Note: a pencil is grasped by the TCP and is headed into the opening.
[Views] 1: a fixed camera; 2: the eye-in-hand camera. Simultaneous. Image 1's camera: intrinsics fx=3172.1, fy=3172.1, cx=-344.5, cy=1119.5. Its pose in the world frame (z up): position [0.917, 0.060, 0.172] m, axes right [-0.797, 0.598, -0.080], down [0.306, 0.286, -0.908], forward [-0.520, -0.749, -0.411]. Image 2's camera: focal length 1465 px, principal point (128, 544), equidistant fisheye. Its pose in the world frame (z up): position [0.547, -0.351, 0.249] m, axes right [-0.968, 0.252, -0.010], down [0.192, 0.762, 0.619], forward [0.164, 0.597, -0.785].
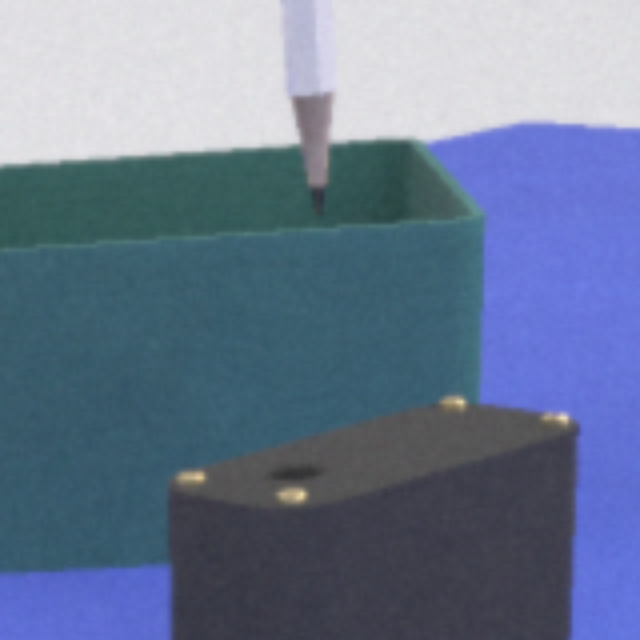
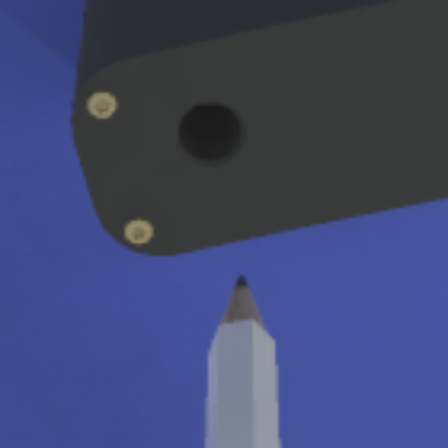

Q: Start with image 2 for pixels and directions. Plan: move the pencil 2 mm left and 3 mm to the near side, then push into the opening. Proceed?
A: Not yet. Tilt the pencil's rear end 3° right and 3° to the far side, pivoting on its leading end. Then make that move, and guide it straight in.
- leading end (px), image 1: (319, 215)
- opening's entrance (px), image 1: (293, 471)
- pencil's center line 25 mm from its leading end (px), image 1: (308, 38)
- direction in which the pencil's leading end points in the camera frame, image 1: [0.14, 0.91, 0.40]
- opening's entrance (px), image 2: (209, 133)
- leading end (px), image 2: (241, 278)
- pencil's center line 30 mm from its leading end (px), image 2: (241, 405)
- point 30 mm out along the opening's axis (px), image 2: (219, 225)
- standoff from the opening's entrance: 38 mm
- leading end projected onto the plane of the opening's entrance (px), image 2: (226, 153)
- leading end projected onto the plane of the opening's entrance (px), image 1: (318, 473)
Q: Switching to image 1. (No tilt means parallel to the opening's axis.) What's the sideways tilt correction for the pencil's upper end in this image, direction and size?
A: Right, 4°
